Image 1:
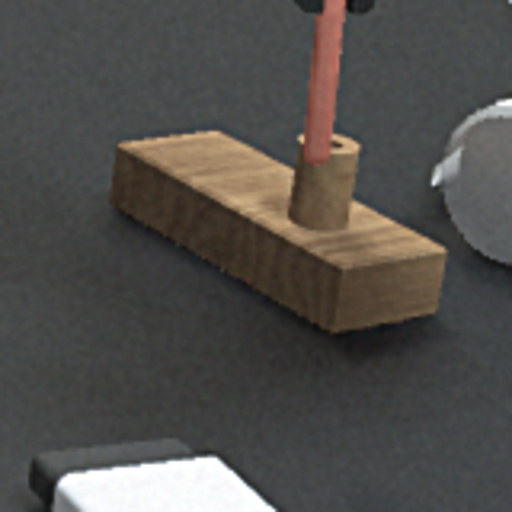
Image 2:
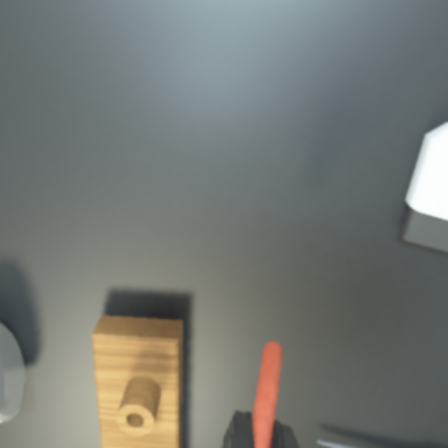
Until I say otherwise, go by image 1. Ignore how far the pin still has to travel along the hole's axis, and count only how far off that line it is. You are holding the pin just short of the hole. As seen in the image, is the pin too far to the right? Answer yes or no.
No

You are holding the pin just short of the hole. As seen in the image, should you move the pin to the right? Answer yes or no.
Yes

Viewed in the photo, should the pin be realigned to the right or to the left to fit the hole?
Right

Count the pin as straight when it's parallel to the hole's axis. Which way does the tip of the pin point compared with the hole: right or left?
Right

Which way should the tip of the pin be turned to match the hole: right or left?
Left

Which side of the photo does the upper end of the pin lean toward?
The left.

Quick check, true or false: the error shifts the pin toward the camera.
True

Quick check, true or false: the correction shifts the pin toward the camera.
False

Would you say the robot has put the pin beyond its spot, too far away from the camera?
No

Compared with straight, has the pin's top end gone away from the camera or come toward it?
Away

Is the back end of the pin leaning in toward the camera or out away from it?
away
